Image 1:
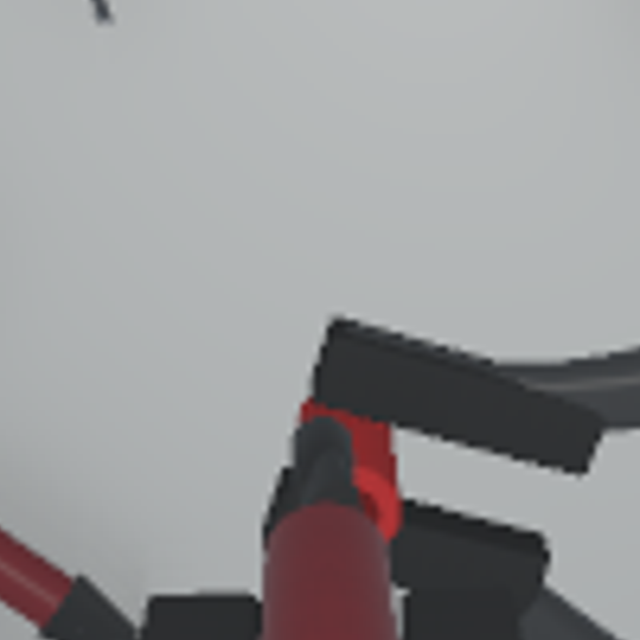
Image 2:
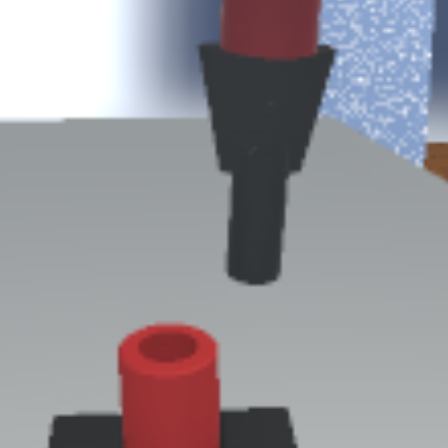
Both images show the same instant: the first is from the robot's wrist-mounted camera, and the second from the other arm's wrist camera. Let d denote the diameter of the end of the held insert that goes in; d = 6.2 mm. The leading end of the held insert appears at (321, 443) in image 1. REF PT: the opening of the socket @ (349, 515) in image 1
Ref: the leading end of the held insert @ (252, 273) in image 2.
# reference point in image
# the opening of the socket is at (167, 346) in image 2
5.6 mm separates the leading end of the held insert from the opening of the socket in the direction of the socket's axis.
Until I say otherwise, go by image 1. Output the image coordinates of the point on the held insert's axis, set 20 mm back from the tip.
(325, 528)

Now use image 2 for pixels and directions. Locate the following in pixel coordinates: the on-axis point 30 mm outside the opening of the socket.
(158, 82)

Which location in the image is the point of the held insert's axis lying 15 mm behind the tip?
(262, 148)

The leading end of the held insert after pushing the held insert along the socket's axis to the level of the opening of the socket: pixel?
(252, 316)

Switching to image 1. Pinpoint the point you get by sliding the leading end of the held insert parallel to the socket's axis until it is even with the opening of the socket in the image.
(321, 420)

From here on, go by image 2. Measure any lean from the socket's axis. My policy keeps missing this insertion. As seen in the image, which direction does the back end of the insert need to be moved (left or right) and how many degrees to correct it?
Left, 4 degrees

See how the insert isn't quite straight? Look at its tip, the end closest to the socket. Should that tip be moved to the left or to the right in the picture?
Right

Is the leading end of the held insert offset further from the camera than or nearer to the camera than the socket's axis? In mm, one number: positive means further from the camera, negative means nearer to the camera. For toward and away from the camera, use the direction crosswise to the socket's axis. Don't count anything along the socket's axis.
6

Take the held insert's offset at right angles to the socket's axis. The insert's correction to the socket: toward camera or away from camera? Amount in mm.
Toward camera, 6 mm.

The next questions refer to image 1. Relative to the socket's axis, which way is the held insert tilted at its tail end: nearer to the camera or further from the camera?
Nearer
